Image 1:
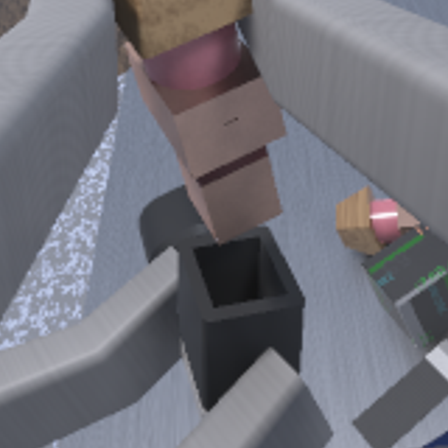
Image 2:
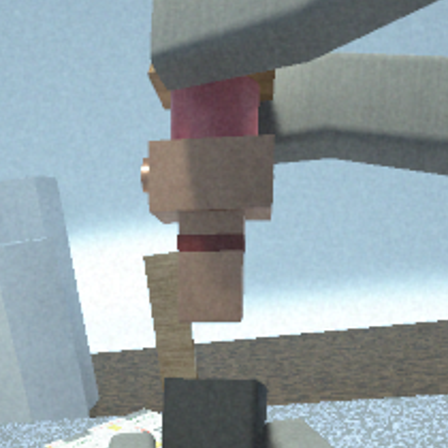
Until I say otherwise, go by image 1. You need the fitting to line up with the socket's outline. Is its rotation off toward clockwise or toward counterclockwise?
It's off toward counterclockwise.
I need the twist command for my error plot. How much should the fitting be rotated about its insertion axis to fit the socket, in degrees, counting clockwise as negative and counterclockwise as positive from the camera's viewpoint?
-8°
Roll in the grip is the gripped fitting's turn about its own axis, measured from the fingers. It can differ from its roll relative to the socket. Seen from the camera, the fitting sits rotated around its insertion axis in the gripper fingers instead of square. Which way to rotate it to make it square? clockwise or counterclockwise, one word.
clockwise
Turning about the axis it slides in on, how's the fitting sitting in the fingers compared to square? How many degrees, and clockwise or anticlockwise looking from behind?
14 degrees anticlockwise
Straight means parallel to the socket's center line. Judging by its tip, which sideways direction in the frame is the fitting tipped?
Right
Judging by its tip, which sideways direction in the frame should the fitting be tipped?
Left
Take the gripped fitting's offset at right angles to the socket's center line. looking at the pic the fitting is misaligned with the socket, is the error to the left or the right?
to the left
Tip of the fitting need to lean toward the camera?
Yes
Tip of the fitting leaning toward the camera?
No
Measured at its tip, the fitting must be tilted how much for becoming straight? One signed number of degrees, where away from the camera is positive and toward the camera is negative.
-5°
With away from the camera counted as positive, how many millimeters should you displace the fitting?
-1.8 mm
